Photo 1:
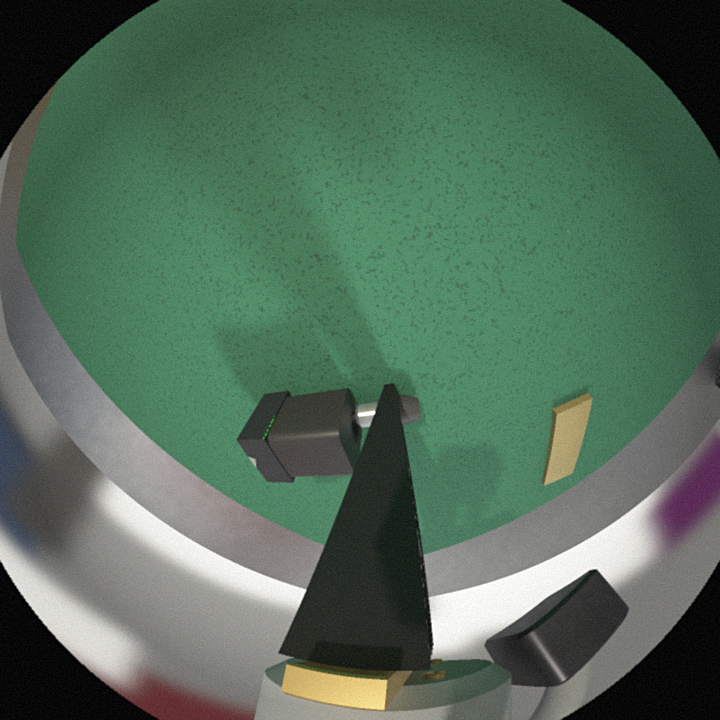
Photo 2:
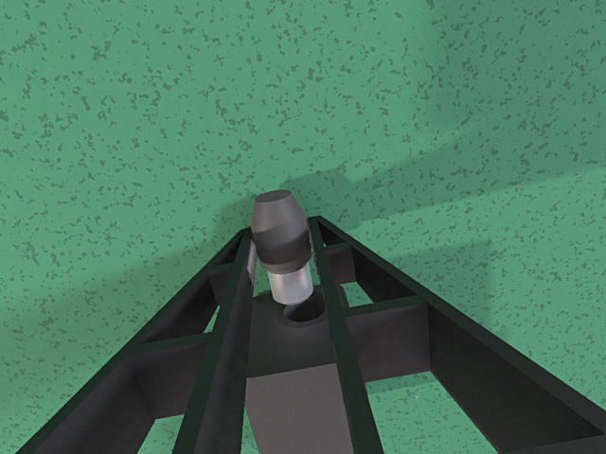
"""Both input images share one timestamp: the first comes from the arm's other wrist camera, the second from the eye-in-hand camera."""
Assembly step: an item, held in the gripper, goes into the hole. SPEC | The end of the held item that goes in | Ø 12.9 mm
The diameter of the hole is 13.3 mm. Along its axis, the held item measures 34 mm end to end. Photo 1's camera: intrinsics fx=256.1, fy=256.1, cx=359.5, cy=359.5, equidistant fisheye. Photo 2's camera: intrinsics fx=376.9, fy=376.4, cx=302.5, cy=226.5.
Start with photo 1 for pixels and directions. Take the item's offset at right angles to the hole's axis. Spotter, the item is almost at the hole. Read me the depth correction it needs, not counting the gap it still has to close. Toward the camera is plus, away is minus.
+1.9 mm

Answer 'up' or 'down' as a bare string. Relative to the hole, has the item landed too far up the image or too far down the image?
up

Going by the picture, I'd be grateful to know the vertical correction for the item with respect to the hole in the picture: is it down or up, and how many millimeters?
Down, 5.5 mm

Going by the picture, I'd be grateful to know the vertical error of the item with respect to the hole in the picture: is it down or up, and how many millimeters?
Up, 5.5 mm
